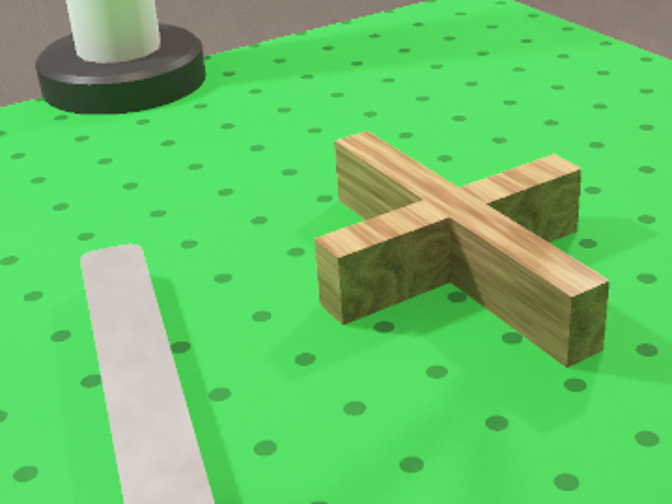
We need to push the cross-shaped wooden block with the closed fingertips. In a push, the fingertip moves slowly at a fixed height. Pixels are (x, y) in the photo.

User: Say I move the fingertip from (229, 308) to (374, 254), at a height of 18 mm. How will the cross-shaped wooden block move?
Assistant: It slides along with almost no turn.
